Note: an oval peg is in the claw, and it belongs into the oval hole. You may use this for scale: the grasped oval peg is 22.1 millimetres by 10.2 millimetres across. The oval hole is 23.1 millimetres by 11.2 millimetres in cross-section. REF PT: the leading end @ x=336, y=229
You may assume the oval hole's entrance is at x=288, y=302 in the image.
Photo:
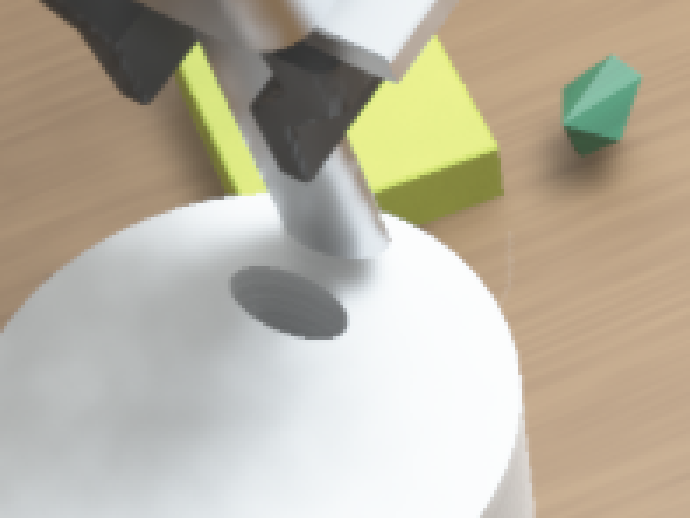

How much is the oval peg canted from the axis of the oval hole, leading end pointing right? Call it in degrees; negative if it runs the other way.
10
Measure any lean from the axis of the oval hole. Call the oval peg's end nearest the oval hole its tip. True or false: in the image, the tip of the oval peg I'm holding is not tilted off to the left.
True
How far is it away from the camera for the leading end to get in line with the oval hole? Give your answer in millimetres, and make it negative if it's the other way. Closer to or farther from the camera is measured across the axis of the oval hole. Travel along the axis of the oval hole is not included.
-8.6
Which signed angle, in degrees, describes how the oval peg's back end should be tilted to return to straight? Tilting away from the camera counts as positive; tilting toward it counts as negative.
-5°
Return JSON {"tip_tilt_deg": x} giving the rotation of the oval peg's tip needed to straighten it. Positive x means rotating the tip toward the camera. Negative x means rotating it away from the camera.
{"tip_tilt_deg": -5}
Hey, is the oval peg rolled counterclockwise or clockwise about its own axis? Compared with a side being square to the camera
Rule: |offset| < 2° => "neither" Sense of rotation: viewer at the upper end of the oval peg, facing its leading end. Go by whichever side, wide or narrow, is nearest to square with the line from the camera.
counterclockwise
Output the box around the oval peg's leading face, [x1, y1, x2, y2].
[283, 201, 391, 258]
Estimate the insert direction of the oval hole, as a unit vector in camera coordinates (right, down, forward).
[0.05, 0.68, 0.73]
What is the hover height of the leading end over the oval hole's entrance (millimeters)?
5.4 mm
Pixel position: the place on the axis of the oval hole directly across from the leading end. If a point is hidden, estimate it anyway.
x=284, y=281
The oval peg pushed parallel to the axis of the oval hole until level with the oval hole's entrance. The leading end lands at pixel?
x=340, y=250
